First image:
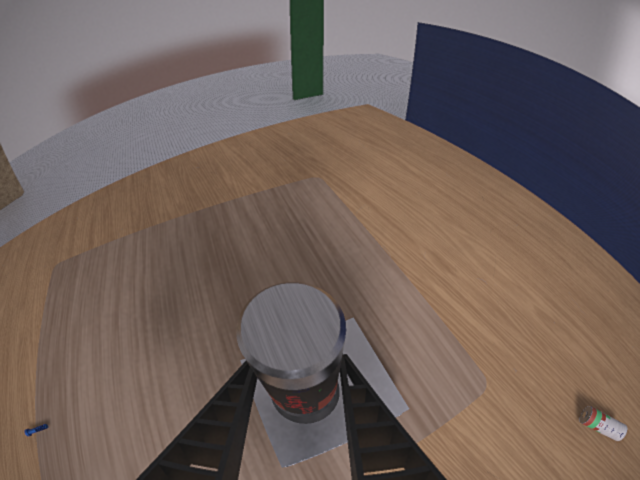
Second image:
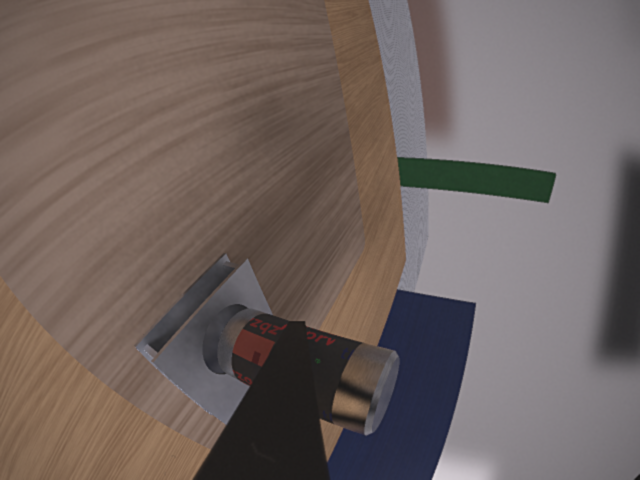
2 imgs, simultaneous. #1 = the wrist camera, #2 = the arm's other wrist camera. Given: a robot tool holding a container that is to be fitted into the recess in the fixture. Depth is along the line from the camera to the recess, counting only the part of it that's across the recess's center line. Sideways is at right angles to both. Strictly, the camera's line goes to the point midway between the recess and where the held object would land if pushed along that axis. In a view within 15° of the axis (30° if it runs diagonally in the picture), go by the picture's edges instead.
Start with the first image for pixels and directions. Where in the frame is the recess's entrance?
(304, 390)
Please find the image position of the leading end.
(302, 386)
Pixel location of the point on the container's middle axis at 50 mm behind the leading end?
(295, 350)
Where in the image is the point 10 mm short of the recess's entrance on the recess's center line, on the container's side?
(303, 386)
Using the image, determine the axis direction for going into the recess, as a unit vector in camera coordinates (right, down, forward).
[-0.01, 0.71, 0.71]
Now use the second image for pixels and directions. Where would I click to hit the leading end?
(241, 341)
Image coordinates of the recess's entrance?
(231, 340)
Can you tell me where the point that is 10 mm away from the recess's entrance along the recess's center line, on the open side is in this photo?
(246, 347)
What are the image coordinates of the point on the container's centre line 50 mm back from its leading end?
(334, 378)
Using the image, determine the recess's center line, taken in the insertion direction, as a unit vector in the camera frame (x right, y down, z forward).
[-0.88, -0.13, 0.46]
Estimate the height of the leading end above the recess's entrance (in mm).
5.6 mm
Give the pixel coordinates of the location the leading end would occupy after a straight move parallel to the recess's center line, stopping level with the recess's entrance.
(232, 337)
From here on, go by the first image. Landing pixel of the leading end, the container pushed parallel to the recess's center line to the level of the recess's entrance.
(303, 388)
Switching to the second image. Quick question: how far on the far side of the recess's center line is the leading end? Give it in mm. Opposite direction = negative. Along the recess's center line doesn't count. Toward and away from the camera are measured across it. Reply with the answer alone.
0.4
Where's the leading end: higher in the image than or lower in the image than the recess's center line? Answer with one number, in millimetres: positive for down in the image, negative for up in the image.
-1.5
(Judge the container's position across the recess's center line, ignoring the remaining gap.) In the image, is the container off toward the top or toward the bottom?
Top
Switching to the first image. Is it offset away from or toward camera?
Away
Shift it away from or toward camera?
Toward
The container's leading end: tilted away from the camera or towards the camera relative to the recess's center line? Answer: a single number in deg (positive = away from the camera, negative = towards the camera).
0.0
